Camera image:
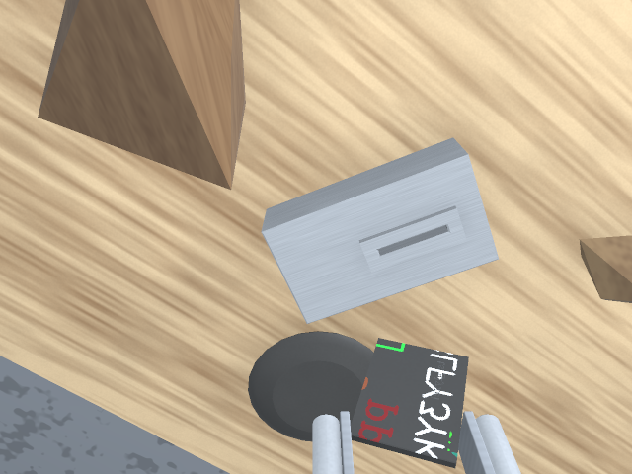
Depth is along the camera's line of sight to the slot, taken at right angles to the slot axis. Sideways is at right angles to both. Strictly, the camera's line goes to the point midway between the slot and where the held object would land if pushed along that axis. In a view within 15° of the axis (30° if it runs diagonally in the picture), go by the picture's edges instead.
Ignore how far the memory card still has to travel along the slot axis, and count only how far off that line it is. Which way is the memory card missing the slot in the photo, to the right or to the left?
It's missing it to the left.
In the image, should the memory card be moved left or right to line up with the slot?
Right
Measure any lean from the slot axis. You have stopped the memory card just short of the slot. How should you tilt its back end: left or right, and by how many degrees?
Right, 20°
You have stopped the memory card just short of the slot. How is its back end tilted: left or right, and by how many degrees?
Left, 20°
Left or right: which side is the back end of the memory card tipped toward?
Left
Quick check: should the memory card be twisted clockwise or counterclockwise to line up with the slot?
counterclockwise
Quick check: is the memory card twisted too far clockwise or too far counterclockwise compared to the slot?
clockwise
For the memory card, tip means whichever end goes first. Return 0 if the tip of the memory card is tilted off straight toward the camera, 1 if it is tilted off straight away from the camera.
0
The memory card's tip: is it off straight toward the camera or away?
Toward, by 2°.
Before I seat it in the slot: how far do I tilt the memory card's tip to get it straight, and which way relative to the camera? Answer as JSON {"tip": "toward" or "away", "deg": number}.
{"tip": "away", "deg": 2}
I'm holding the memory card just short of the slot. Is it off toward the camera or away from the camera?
It's off away from the camera.
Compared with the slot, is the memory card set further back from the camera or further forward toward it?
Further back
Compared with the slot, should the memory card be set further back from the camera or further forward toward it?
Further forward
